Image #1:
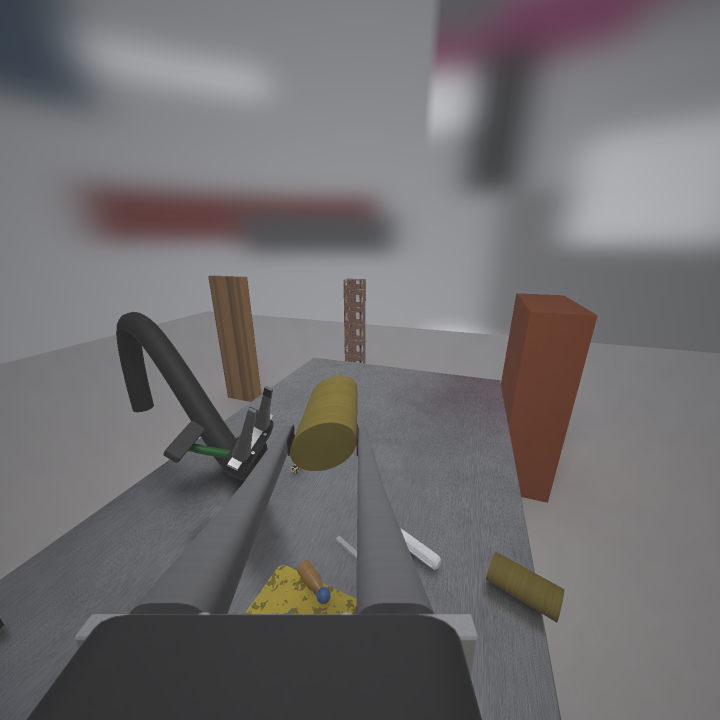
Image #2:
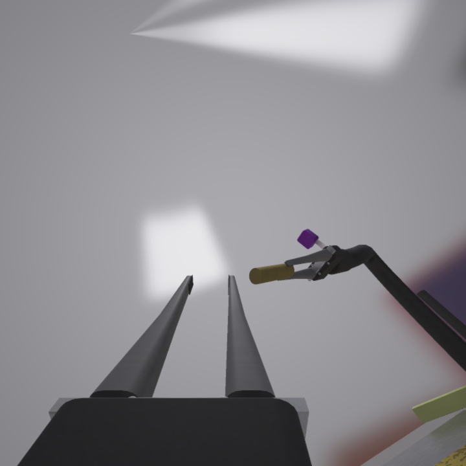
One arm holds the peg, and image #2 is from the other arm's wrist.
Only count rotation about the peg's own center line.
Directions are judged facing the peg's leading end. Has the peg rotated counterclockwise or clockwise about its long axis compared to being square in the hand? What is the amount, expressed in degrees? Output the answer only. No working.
clockwise, 26°

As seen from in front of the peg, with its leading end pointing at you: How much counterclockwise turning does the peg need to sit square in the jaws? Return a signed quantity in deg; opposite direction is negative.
26

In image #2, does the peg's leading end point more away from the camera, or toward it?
toward
